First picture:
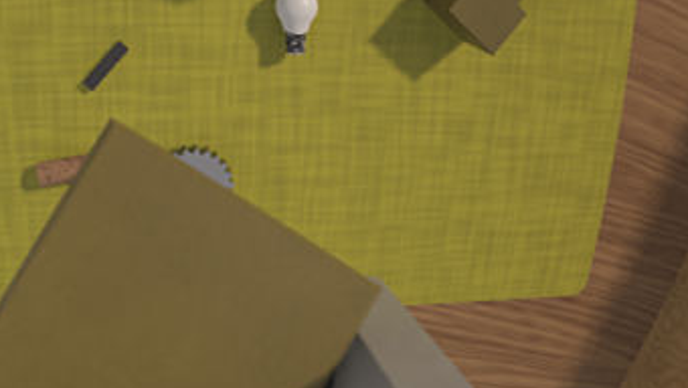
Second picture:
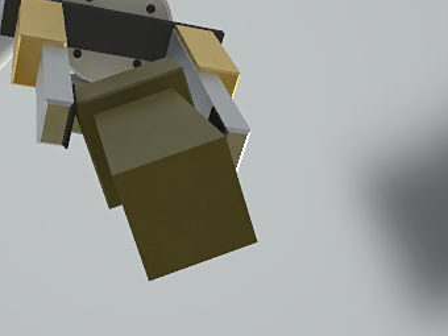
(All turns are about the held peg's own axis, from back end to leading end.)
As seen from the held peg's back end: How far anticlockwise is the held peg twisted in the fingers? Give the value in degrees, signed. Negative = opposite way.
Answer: -29
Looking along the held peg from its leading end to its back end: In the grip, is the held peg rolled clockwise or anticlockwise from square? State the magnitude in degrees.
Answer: 29 degrees anticlockwise
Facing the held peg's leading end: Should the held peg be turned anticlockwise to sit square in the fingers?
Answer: no
